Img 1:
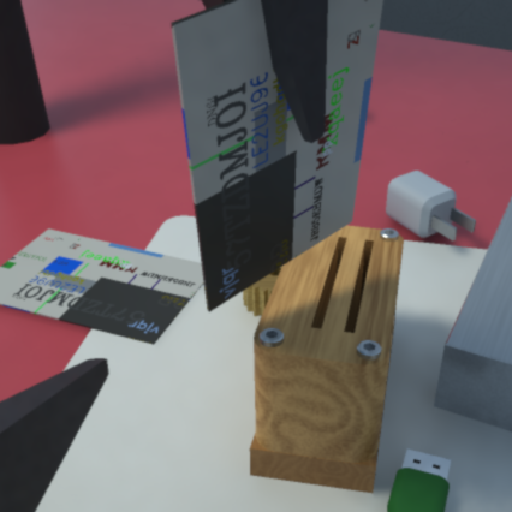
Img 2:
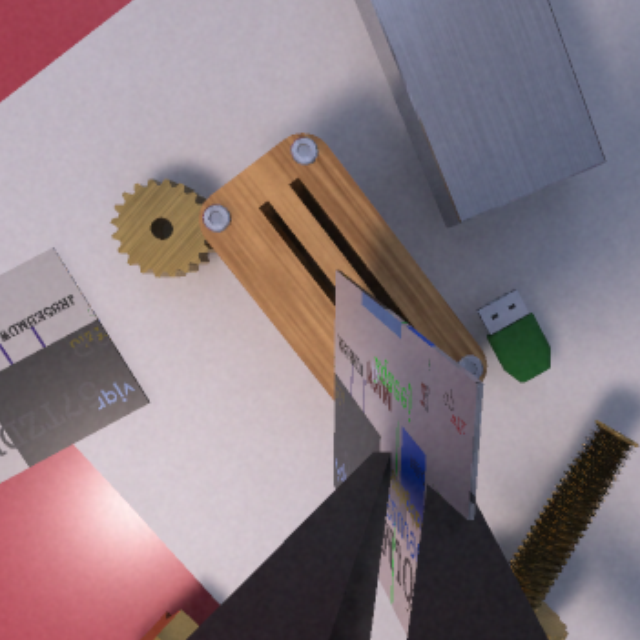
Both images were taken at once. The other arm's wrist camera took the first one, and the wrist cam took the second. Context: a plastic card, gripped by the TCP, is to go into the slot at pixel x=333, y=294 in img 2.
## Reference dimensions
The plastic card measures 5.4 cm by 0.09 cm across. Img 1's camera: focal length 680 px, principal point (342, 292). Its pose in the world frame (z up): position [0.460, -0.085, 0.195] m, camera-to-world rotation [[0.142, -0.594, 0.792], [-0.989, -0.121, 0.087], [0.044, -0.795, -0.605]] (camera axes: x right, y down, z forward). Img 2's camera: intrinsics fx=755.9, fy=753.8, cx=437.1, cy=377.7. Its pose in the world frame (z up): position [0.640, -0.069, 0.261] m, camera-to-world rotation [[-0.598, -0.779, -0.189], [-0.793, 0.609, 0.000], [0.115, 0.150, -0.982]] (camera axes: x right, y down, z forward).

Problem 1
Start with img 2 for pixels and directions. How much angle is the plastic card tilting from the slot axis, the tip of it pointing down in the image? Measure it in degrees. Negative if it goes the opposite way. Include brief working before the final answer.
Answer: Tip at (336, 382)
50 mm back along its center line: (394, 466)
If it were straight, that would be at (318, 410)
The difference has a component of 59.7 px down in the image
At about 5.61 px/mm, that's 59.7 / 5.61 = 10.6 mm
Its tail end leans asin(10.6 / 50) = 12° that way, so its tip points up in the image
Answer: -12
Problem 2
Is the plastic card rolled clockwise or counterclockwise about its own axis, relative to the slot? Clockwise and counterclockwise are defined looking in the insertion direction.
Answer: clockwise
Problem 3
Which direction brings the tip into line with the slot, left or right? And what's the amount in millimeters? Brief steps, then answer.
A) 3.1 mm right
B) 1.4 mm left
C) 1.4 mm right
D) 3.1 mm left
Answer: Tip at (336, 382), slot at (333, 294)
Gap along the axis ≈ 13.9 mm
Pushed straight in, it lands at (339, 376)
Its miss has a component of 5.4 px right
Scale that way ≈ 3.95 px/mm
Offset = 5.4 / 3.95 = 1.4 mm
Answer: B
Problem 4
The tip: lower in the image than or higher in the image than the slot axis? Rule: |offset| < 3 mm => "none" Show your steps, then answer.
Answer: Tip at (336, 382), slot at (333, 294)
Gap along the axis ≈ 13.9 mm
Pushed straight in, it lands at (339, 376)
Its miss has a component of 82.7 px down in the image
Scale that way ≈ 3.91 px/mm
Offset = 82.7 / 3.91 = 21.2 mm
Answer: lower
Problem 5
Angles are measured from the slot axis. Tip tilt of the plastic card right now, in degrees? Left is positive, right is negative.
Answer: +15°
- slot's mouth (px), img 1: (331, 277)
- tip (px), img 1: (284, 263)
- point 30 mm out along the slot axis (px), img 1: (335, 192)
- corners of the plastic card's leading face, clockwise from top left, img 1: (211, 308), (346, 222), (348, 224), (213, 310)
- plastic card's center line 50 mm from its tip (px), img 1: (287, 127)
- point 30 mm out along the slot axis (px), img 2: (323, 291)
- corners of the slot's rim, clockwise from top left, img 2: (258, 207), (268, 200), (405, 377), (396, 384)
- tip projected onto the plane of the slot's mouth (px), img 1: (283, 303)
